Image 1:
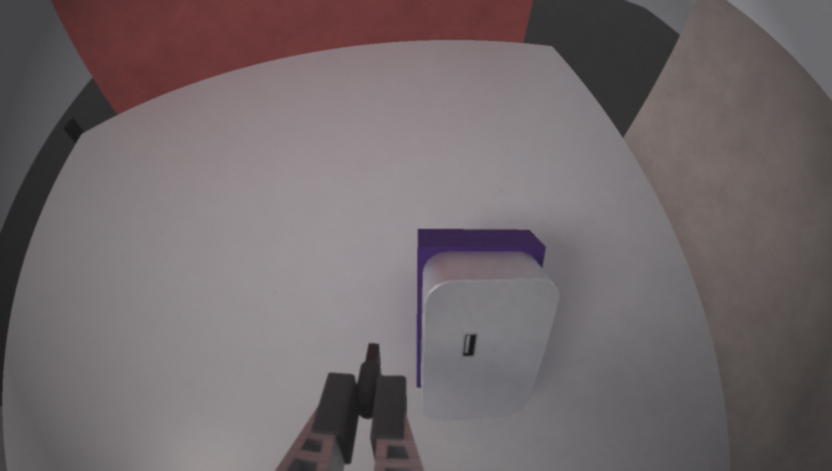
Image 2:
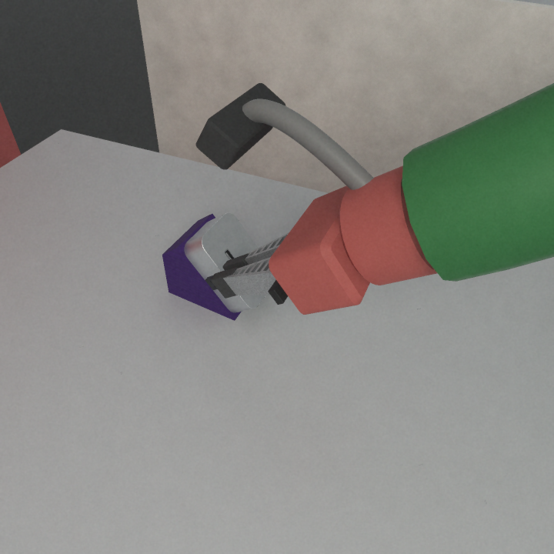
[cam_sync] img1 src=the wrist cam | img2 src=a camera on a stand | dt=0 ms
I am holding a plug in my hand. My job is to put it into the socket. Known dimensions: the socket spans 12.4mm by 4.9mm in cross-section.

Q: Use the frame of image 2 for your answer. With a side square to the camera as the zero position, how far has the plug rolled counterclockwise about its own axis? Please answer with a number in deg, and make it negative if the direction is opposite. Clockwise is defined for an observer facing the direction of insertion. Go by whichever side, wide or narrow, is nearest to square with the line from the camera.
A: 27
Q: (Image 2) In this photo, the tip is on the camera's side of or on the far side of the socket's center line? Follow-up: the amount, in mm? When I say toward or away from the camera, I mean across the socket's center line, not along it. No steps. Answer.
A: 35.8 mm to the camera's side
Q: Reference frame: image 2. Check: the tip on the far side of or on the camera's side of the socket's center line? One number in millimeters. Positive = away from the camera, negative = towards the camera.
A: -35.8
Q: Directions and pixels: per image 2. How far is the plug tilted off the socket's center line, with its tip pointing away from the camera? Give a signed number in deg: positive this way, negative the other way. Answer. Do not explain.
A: 0
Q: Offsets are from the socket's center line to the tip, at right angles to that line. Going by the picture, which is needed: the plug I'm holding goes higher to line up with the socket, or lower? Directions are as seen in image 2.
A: higher
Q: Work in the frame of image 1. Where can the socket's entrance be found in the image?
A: (469, 345)
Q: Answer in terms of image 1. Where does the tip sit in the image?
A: (374, 353)
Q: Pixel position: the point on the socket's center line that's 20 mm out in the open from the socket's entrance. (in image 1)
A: (476, 378)
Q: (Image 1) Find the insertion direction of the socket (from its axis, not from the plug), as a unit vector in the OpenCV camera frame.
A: [0.00, -0.35, 0.94]
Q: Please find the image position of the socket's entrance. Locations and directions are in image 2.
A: (230, 256)
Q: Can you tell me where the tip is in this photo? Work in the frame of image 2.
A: (210, 283)
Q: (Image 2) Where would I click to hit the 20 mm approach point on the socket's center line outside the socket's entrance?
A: (244, 251)
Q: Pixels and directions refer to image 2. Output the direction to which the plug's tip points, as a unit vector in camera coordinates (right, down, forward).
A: [-0.72, 0.20, 0.67]
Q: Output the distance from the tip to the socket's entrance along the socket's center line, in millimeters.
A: 3.2
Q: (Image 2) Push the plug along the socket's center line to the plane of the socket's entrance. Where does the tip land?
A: (208, 284)
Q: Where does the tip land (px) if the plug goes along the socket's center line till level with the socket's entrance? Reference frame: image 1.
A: (375, 348)
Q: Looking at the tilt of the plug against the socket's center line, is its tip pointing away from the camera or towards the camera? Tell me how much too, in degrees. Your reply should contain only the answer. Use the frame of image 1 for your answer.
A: 0°
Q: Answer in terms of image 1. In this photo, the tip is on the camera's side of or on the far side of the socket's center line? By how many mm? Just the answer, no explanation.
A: 0.2 mm to the far side
